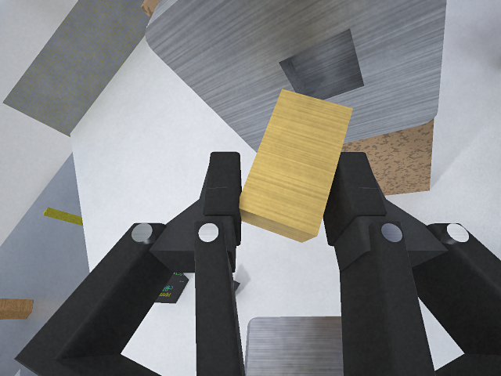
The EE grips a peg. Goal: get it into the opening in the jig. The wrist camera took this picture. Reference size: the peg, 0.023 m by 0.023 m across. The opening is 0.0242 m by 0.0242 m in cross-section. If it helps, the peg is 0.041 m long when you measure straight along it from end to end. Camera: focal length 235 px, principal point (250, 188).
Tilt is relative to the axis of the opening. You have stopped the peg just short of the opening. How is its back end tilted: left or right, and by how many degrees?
Left, 16°
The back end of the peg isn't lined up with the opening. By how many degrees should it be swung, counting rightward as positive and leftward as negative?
+16°
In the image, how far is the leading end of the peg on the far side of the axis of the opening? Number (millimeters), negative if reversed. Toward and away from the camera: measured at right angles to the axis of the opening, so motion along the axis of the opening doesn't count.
4.6
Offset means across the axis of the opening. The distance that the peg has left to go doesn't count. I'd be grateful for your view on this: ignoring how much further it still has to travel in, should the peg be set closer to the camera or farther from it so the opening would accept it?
closer
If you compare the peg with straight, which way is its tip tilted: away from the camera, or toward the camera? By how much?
Toward the camera, 4 degrees
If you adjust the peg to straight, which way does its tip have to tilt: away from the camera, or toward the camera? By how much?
Away from the camera, 4 degrees
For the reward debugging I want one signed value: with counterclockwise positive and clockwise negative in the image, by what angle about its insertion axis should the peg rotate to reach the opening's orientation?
33°
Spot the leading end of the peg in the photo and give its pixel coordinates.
(309, 119)
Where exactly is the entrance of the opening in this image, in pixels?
(322, 74)
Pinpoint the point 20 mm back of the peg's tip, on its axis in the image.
(293, 167)
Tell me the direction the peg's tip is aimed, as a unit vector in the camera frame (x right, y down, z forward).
[0.34, -0.90, 0.27]
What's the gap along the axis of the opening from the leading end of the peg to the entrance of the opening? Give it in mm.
16.6 mm
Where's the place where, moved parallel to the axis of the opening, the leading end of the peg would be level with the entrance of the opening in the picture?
(309, 86)
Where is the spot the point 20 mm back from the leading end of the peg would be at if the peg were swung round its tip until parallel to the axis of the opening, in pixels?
(309, 167)
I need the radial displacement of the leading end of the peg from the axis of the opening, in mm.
6.8
